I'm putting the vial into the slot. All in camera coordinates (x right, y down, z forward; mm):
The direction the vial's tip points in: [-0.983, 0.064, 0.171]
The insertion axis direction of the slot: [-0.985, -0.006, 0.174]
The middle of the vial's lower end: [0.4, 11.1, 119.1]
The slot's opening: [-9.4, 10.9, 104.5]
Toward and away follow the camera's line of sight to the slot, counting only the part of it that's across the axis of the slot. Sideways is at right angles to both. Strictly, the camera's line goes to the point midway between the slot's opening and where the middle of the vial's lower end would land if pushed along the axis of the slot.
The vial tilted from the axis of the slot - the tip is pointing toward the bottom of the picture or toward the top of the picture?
down

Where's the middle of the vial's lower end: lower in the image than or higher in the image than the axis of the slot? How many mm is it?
higher, 1.4 mm

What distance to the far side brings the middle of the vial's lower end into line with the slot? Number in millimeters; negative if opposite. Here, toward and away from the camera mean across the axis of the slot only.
-16.1
